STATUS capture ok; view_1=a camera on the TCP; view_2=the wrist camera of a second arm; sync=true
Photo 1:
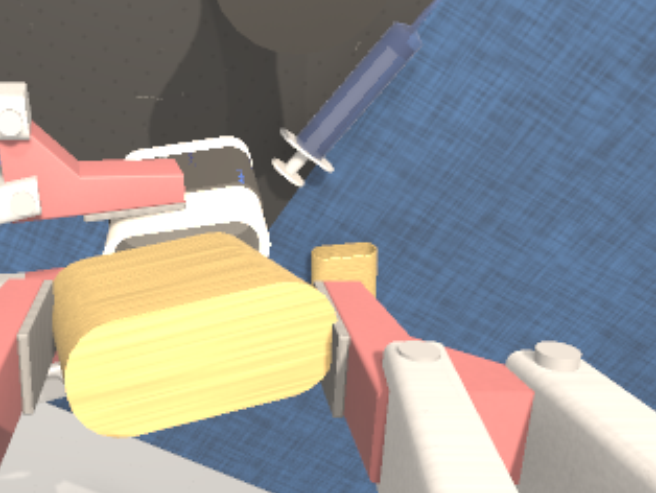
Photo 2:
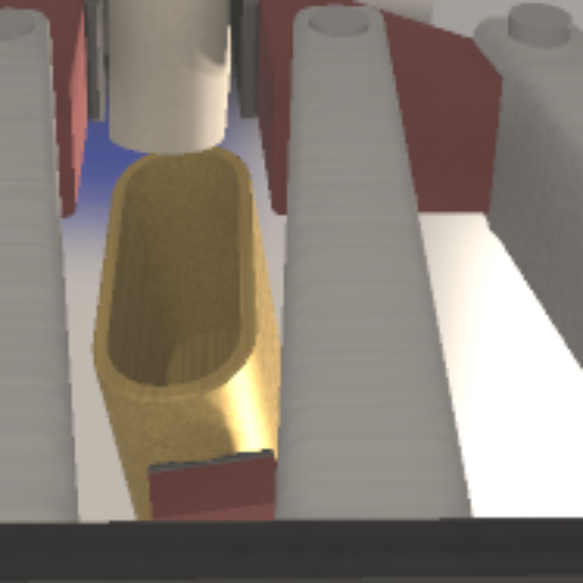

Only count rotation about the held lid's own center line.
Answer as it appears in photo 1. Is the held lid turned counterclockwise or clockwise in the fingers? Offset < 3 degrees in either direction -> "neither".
Counterclockwise
